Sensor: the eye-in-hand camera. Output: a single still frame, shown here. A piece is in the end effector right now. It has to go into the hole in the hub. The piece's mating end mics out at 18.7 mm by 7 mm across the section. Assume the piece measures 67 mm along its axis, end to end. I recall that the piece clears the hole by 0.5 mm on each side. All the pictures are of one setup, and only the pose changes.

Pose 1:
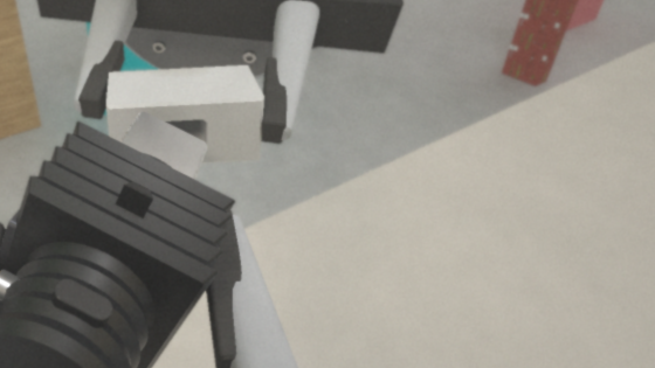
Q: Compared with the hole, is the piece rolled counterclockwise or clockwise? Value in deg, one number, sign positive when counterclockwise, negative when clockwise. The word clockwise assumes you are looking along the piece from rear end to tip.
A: -23
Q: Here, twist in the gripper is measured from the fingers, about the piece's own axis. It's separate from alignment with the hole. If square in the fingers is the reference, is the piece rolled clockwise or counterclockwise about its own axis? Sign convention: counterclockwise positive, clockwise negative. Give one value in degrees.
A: -23
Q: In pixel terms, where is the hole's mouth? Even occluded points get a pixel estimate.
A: (168, 135)
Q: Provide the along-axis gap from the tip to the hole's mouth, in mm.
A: 5 mm

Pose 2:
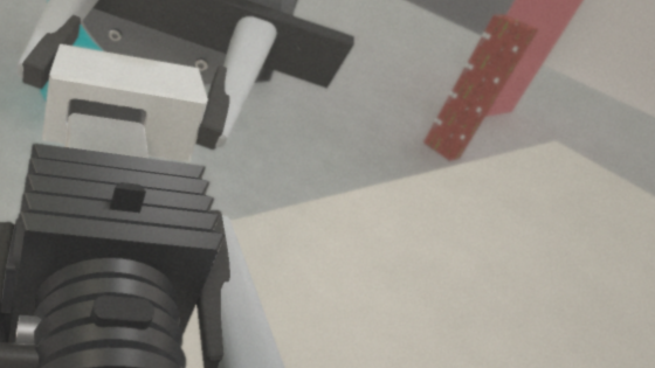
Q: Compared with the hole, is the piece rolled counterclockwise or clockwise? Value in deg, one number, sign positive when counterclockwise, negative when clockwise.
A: -1
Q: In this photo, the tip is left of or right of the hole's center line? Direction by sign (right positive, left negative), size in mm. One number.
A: 0
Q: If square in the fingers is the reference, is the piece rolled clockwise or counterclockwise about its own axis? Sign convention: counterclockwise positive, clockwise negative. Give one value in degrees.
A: -15
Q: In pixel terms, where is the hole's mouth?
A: (106, 118)
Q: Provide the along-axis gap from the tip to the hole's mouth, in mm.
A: 5 mm

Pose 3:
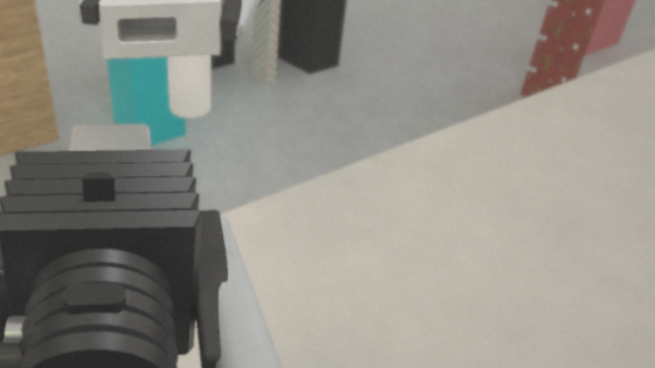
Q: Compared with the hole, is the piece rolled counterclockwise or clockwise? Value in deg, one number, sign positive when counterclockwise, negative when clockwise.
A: -3
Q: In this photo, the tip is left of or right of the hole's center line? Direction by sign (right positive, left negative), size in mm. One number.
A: -7
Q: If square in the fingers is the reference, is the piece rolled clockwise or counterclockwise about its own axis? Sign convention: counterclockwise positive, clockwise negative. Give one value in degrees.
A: -3
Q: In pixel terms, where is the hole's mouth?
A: (147, 30)
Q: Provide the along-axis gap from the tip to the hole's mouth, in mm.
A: 52 mm

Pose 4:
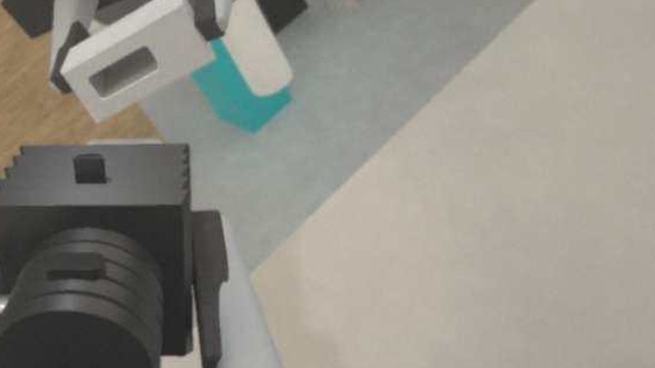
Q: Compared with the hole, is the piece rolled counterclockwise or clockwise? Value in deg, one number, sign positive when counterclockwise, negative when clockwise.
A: -28
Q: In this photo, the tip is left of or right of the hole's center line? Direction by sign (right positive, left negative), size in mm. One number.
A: 3
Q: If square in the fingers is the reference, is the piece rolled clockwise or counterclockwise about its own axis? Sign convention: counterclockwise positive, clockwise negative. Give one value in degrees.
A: 0
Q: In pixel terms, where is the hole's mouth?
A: (123, 73)
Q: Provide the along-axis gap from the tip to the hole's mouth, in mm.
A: 23 mm

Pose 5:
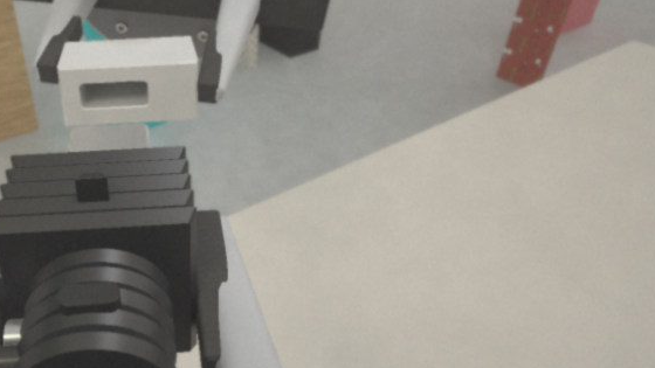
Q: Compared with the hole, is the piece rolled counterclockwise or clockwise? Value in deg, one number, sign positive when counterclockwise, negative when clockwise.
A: 0
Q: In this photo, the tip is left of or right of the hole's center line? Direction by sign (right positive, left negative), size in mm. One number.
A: 0
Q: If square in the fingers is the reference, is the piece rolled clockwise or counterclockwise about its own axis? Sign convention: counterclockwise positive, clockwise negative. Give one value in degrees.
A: 0
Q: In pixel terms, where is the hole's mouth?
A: (114, 95)
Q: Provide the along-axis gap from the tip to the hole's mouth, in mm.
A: 24 mm

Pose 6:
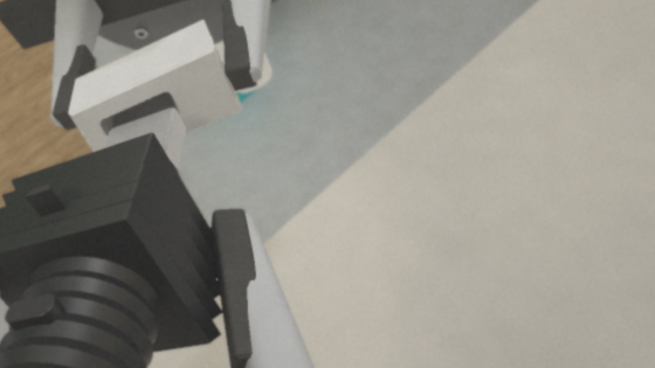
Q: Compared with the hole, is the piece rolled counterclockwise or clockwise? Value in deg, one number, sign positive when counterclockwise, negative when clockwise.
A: 2
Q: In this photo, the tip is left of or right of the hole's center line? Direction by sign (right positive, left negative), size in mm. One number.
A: 2
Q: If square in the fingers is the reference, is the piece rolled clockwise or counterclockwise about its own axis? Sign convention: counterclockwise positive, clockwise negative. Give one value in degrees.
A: 26
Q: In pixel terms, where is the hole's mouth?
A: (140, 119)
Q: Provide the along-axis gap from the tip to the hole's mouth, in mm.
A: 4 mm

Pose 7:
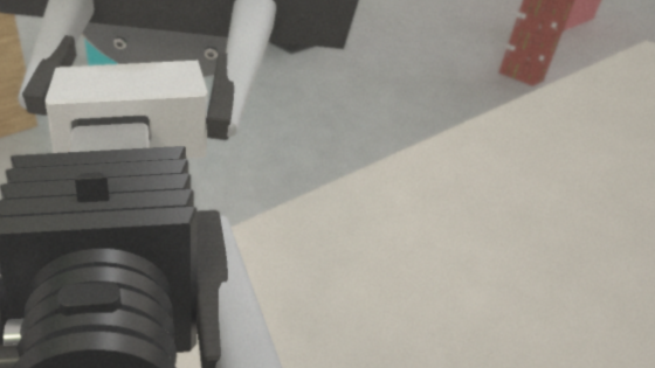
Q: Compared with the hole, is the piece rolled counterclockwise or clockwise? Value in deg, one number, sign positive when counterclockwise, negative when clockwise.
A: 0
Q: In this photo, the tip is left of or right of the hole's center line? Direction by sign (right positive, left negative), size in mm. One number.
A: 0
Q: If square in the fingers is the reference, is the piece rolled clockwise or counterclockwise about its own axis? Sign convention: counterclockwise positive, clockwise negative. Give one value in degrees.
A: 0
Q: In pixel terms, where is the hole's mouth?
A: (111, 131)
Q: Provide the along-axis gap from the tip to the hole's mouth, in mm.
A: 2 mm

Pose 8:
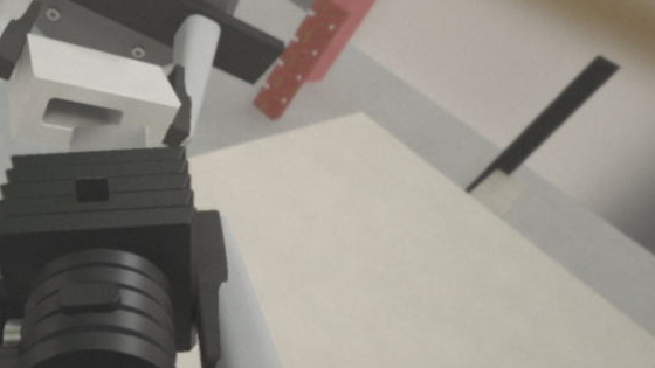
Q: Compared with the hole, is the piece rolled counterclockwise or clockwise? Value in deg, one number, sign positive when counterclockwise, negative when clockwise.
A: 25
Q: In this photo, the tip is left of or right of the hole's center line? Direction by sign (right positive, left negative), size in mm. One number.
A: 5
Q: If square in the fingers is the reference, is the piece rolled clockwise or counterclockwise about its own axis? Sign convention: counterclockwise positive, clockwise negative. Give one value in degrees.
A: 0
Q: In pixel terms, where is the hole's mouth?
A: (83, 118)
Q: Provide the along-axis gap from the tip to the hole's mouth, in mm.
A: 6 mm
